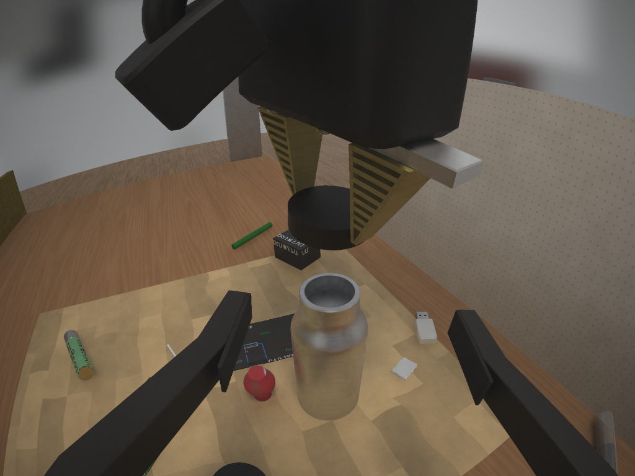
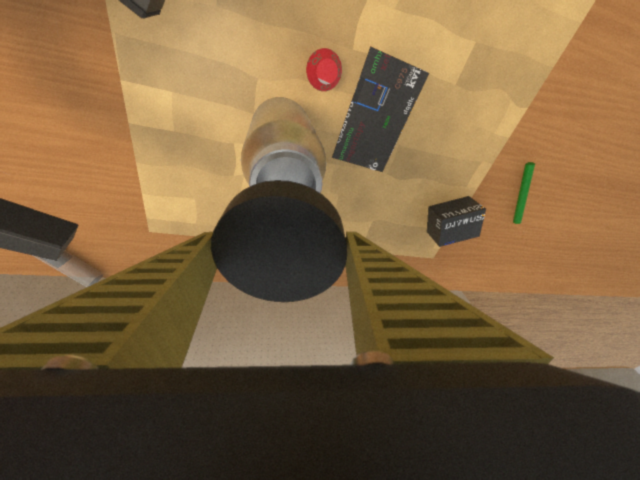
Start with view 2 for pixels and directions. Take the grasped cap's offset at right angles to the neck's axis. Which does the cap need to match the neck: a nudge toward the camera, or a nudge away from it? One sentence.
It needs a nudge away from the camera.

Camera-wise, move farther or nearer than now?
Farther

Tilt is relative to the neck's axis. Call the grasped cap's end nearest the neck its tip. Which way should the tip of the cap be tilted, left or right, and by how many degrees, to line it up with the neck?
Left, 7.0 degrees

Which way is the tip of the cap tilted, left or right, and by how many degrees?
Right, 7.0 degrees

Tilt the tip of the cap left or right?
Left

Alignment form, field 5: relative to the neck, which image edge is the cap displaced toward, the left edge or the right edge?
Left edge

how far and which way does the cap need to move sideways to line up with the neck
2 mm right

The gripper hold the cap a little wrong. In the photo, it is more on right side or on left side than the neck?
Left side
